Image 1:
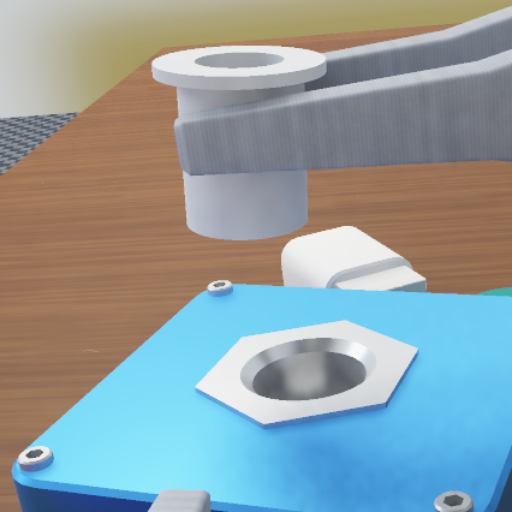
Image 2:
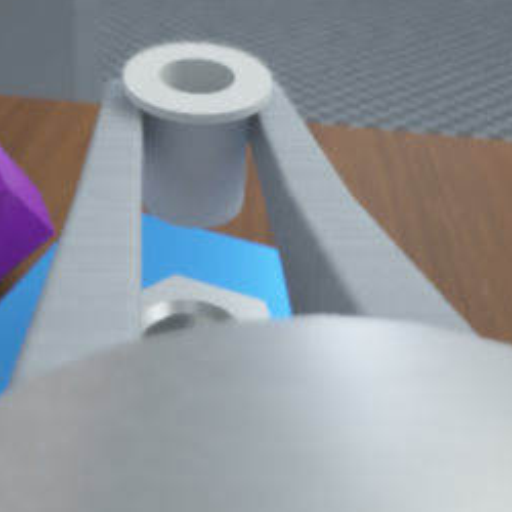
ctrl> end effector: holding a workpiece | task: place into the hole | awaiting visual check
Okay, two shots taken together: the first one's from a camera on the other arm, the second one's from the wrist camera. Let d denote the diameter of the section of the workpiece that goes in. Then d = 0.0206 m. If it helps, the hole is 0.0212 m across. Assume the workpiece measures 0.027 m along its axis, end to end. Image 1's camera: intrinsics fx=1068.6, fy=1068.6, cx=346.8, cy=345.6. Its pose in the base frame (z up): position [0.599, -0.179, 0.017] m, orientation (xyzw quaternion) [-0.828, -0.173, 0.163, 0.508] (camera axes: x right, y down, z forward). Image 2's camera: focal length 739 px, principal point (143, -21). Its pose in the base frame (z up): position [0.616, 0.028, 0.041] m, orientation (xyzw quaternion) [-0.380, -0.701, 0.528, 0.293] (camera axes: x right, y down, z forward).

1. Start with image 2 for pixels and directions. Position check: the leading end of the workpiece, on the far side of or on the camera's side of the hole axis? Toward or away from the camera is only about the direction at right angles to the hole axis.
far side
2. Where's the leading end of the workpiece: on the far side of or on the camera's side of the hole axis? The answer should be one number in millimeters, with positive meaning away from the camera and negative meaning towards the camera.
7.2
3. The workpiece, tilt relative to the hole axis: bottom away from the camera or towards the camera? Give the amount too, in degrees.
away, 4.8 deg
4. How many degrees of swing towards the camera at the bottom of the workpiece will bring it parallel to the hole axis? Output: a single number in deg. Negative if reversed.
4.8
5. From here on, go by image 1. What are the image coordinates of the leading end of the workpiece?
(247, 220)
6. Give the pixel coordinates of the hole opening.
(308, 367)
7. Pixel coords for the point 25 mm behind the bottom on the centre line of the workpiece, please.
(240, 72)
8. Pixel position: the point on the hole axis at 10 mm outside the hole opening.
(302, 317)
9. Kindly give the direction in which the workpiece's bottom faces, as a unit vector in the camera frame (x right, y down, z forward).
[0.01, 0.91, 0.42]
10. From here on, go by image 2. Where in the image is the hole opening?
(189, 341)
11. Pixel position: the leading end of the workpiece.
(191, 194)
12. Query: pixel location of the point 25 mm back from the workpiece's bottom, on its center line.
(196, 84)
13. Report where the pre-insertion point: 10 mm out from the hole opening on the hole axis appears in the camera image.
(191, 300)
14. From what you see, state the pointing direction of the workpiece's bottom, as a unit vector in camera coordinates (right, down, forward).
[-0.01, 0.94, 0.35]
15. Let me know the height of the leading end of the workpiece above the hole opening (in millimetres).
29.4 mm
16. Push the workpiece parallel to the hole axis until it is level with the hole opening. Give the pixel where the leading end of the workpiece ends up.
(187, 316)
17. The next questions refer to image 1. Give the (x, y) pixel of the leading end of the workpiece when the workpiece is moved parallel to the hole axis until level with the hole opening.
(269, 372)
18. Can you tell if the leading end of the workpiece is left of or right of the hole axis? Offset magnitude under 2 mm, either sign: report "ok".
left
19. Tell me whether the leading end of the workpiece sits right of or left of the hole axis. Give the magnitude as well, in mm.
left, 7.2 mm
